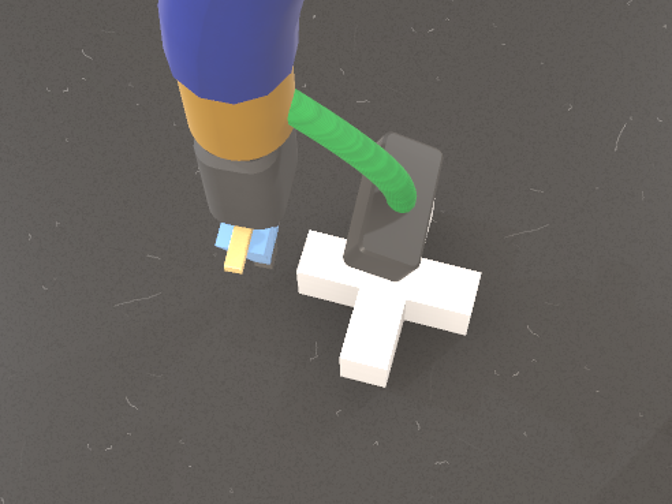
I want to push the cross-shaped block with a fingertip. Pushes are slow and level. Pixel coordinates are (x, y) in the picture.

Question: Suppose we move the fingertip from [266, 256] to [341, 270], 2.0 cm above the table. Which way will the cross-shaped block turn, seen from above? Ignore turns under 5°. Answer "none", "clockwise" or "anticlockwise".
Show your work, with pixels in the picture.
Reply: In the picture, it goes mostly right.
The center of mass is at [388, 283].
The push's line passes through the center of mass.
Pushing right, through the center of mass, slides it with almost no turn.
Answer: none
